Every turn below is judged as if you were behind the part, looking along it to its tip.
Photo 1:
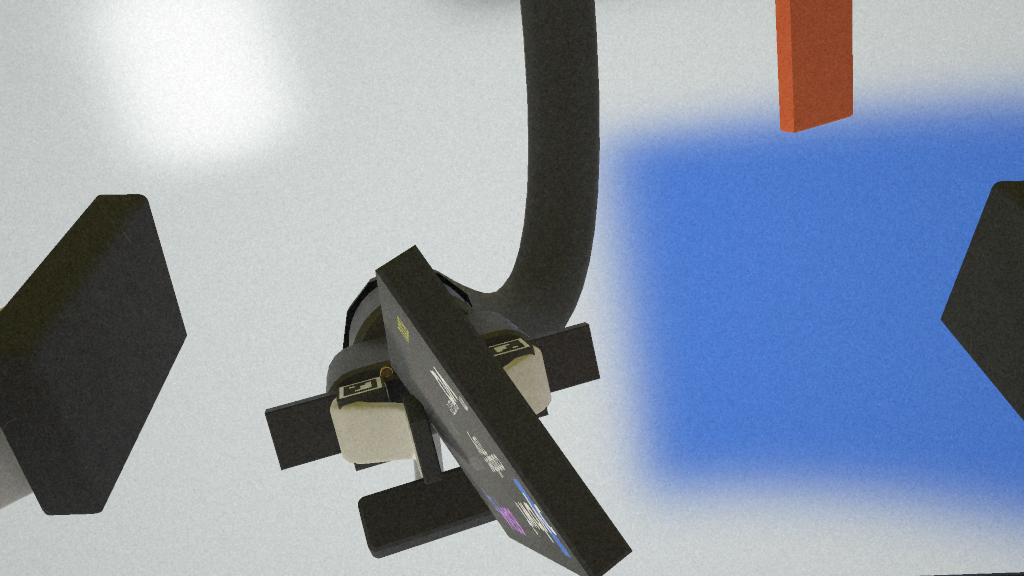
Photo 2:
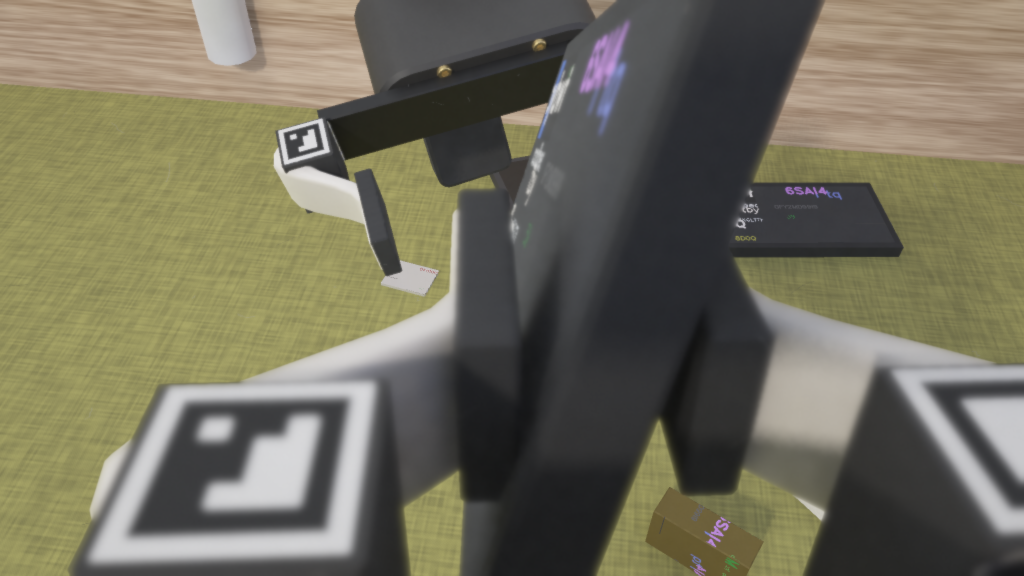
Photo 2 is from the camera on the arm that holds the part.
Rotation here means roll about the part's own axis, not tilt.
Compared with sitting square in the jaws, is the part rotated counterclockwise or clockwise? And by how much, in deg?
clockwise, 19.4°
